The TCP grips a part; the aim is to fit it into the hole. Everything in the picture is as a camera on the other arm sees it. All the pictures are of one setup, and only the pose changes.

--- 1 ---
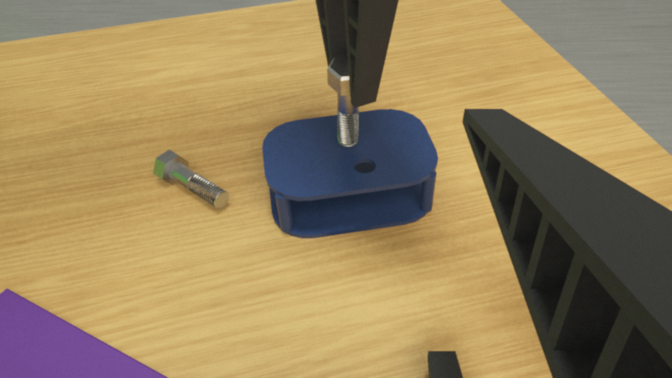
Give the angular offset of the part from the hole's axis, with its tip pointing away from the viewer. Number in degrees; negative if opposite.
10

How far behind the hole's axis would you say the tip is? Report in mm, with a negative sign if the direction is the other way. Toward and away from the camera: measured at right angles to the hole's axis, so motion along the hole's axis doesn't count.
11.0

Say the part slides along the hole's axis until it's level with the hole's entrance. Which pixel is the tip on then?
(348,147)

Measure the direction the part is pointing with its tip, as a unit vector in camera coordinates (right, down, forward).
[0.01, 0.58, 0.81]

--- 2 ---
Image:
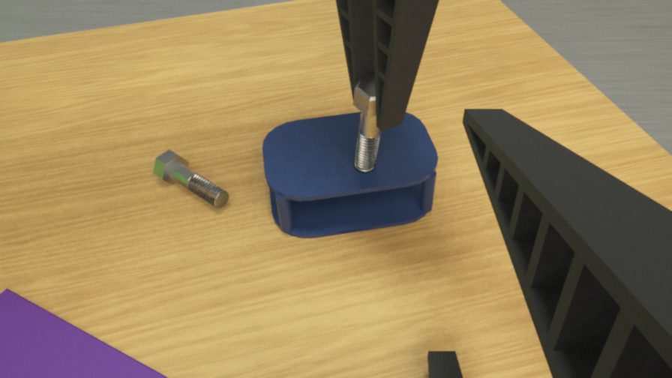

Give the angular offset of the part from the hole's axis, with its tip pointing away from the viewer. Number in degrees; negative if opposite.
5

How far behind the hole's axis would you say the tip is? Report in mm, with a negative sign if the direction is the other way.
0.0

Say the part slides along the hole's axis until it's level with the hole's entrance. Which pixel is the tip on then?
(364,165)

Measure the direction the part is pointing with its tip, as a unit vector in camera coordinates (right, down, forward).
[-0.06, 0.65, 0.76]

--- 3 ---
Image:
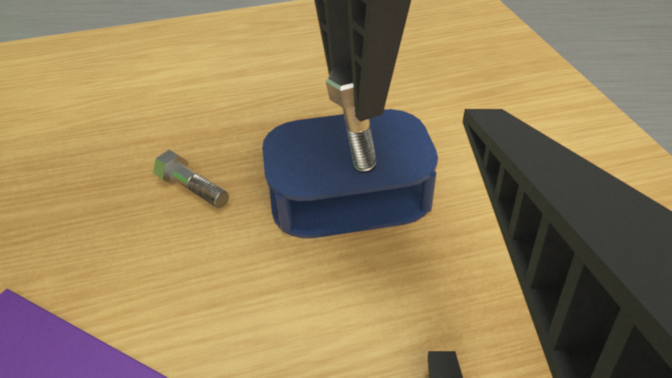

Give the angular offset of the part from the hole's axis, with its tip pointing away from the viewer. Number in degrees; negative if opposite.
2

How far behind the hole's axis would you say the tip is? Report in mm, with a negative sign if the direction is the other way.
-10.8

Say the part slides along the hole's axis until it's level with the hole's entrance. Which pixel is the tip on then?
(365,185)

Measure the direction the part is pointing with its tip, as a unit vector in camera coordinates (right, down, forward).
[0.18, 0.69, 0.71]

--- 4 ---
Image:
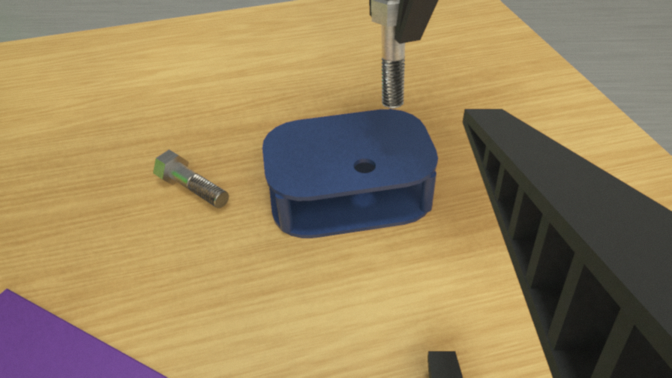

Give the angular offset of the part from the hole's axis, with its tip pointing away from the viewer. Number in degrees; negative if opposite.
-8

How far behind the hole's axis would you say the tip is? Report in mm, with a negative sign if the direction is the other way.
5.9

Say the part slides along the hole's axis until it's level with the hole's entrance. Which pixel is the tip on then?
(390,156)

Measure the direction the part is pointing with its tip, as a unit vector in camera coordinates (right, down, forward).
[0.06, 0.80, 0.59]

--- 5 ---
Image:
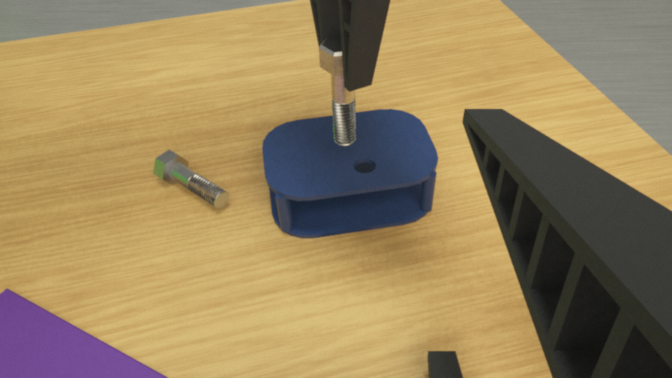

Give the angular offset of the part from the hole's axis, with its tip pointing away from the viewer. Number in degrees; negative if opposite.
0

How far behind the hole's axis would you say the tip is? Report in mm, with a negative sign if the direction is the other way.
-3.4

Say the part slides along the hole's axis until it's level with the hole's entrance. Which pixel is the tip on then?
(345,172)

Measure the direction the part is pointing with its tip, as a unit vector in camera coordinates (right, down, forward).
[0.04, 0.72, 0.69]

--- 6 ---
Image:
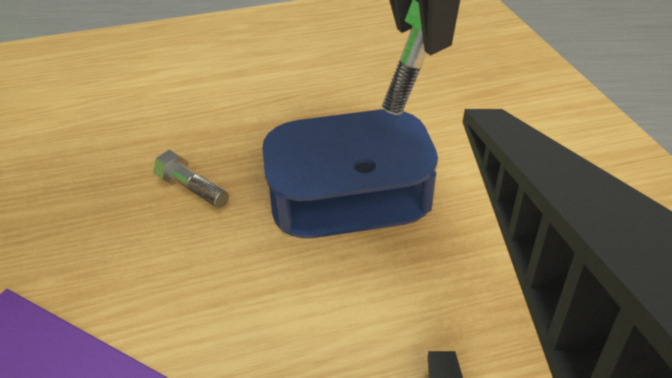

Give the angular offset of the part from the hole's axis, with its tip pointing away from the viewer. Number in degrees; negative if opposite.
-11

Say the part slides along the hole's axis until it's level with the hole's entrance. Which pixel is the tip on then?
(389,165)

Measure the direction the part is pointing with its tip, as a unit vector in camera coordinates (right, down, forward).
[-0.29, 0.79, 0.54]
